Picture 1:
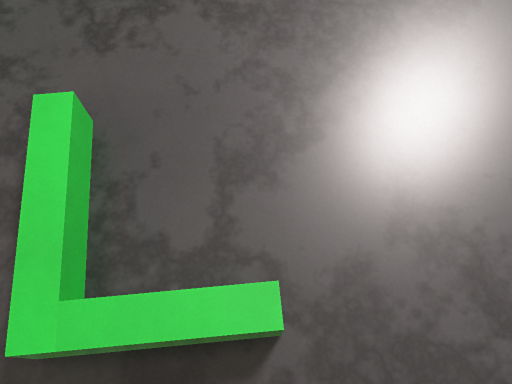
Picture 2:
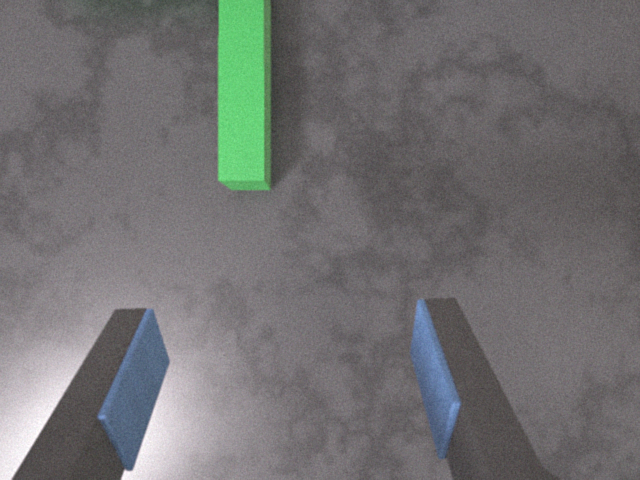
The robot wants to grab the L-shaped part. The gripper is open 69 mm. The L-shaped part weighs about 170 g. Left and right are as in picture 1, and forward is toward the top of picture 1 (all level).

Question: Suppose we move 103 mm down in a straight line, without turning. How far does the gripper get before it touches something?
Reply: All the way
